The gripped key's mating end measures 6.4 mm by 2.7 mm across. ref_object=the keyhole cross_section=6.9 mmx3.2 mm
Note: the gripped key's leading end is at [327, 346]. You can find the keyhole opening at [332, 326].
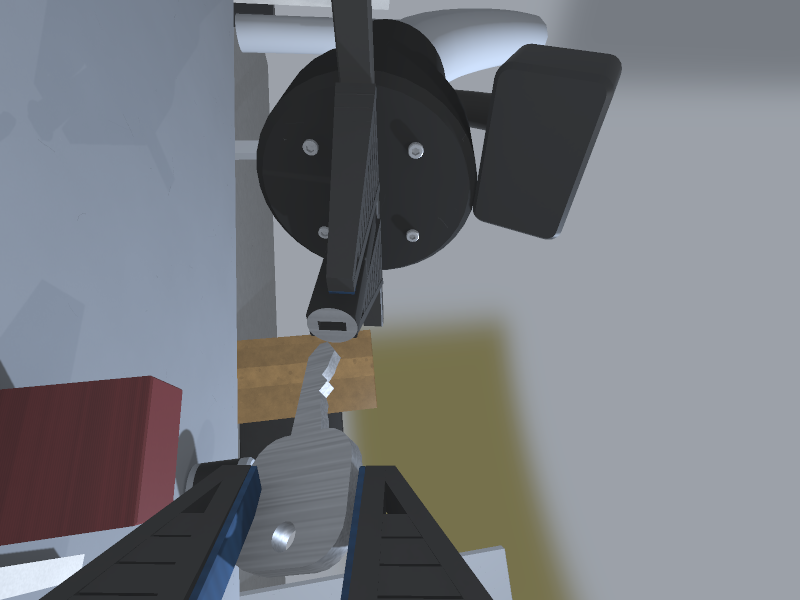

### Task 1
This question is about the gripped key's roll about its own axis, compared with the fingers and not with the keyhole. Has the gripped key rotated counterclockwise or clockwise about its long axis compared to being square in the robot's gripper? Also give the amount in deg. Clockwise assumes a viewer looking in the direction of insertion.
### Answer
Counterclockwise, 22 degrees
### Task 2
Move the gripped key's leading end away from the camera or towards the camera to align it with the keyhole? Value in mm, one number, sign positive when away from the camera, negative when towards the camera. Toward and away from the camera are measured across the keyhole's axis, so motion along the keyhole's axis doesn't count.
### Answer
5.0
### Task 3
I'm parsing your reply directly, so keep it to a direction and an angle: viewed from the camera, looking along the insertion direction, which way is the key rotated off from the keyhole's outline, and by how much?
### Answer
counterclockwise 23°
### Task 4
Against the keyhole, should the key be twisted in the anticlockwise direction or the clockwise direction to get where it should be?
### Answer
clockwise
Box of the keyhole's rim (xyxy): [317, 321, 346, 330]
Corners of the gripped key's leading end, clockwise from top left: [320, 343], [327, 341], [334, 349], [326, 351]
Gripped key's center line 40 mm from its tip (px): [286, 564]
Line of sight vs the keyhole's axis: 49 degrees
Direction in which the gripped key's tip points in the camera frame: [0.01, -0.69, 0.72]
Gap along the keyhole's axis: 10.4 mm
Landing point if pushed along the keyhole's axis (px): [335, 312]
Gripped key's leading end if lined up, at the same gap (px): [324, 360]
